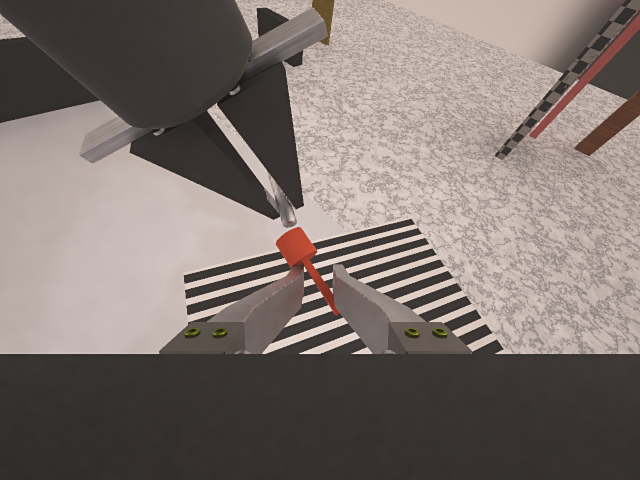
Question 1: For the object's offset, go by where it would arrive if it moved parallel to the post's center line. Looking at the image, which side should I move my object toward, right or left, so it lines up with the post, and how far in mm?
Right, 3.5 mm
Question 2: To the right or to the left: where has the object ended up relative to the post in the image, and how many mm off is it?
To the left, 3.5 mm
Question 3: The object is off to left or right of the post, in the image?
Left
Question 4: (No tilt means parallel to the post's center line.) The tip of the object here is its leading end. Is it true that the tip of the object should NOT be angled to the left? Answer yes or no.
yes
